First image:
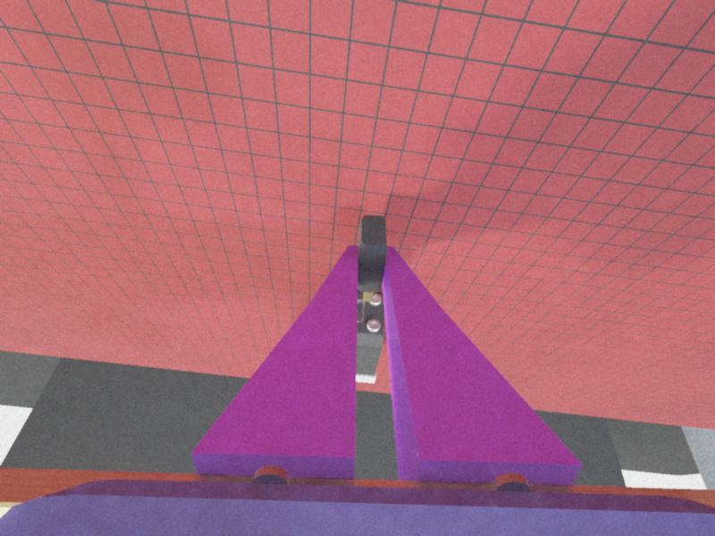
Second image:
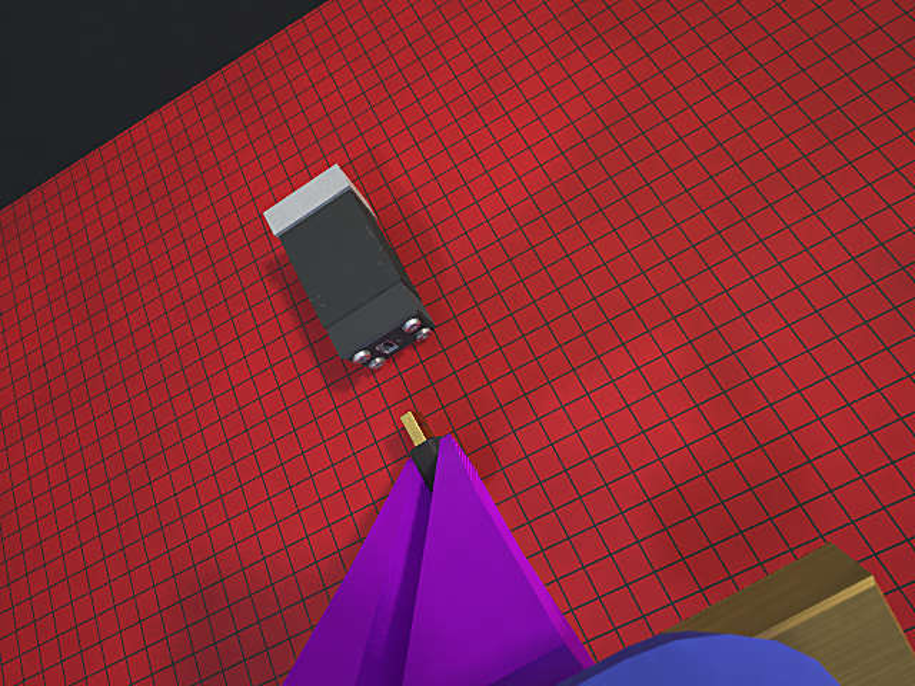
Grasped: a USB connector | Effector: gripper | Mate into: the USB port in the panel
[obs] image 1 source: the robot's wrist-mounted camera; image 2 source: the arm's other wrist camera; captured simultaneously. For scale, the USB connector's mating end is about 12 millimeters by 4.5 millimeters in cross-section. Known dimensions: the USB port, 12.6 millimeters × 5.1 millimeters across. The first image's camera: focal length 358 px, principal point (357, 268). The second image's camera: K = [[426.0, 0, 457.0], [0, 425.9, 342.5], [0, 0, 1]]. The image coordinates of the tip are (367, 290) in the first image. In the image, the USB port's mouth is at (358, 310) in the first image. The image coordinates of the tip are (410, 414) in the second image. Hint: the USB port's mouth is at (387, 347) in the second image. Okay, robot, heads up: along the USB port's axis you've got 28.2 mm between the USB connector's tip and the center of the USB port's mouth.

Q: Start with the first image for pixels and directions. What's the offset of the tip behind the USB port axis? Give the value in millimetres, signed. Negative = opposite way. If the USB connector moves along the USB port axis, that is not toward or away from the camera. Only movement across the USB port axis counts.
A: -4.1
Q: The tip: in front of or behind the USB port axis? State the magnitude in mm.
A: In front, 4.1 mm
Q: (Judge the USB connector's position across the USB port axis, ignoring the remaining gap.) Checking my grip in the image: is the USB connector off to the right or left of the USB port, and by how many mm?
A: Right, 3.4 mm
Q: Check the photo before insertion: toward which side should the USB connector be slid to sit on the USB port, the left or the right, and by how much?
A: The left, 3.4 mm
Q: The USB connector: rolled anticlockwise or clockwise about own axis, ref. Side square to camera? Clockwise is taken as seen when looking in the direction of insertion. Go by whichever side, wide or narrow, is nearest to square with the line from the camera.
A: Anticlockwise
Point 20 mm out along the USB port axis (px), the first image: (360, 290)
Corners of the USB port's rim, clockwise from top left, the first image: (354, 299), (363, 300), (362, 321), (352, 320)
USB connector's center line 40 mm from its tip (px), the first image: (373, 234)
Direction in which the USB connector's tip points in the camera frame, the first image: [-0.03, 0.55, 0.83]
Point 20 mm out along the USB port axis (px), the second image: (411, 391)
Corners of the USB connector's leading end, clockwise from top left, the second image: (399, 417), (409, 410), (421, 411), (411, 417)
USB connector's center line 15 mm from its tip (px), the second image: (430, 450)
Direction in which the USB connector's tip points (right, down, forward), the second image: [-0.50, -0.81, 0.29]
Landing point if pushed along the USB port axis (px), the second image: (376, 349)
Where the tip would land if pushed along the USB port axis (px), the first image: (363, 318)
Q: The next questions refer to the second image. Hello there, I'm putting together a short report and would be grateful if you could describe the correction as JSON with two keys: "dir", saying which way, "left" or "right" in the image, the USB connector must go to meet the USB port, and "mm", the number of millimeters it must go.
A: {"dir": "right", "mm": 4.2}
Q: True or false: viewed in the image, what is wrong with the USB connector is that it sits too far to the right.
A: False
